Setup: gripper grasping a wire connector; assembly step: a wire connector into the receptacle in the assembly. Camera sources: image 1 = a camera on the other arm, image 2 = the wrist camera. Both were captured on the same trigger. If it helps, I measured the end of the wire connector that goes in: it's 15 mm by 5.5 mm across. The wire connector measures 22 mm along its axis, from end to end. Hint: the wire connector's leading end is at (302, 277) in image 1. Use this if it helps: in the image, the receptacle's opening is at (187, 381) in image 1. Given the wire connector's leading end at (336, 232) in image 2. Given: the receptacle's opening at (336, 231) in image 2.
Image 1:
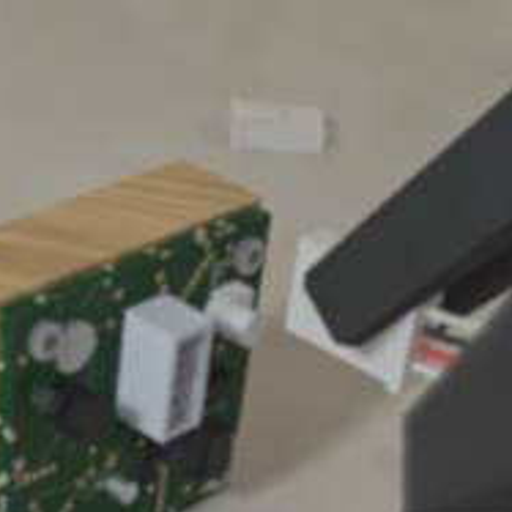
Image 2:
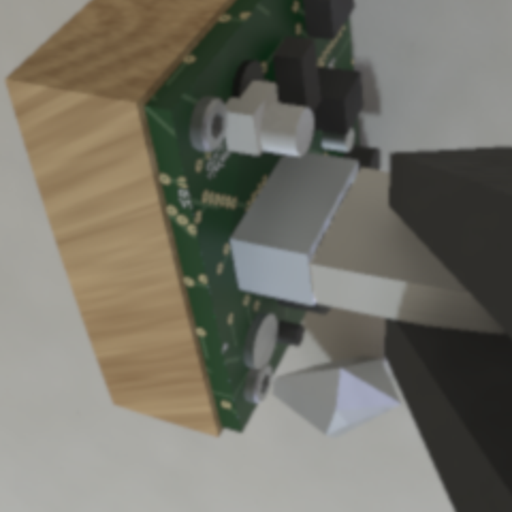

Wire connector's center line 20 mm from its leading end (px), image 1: (408, 331)
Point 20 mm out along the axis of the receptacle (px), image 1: (287, 439)
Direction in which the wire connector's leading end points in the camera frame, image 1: [-0.72, -0.50, 0.47]
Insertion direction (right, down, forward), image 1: [-0.73, -0.50, 0.47]
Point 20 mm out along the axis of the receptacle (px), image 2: (492, 257)
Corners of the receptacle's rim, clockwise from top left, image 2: (355, 174), (357, 209), (316, 291), (312, 255)
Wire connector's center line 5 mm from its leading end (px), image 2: (383, 241)
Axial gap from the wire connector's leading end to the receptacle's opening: 6.9 mm
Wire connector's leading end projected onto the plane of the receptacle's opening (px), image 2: (274, 221)
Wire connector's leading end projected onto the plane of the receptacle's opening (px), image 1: (268, 259)
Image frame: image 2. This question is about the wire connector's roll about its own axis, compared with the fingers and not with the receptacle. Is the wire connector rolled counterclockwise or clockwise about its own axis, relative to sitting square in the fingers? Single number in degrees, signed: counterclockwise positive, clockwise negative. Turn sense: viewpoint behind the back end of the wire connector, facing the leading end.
26.4
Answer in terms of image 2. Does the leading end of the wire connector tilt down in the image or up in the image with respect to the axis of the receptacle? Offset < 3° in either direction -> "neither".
neither
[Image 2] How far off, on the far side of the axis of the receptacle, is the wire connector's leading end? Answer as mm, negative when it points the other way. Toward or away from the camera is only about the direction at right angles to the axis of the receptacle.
-22.2
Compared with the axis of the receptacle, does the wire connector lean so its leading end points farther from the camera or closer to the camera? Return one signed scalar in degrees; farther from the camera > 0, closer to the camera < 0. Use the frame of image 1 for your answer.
0.1
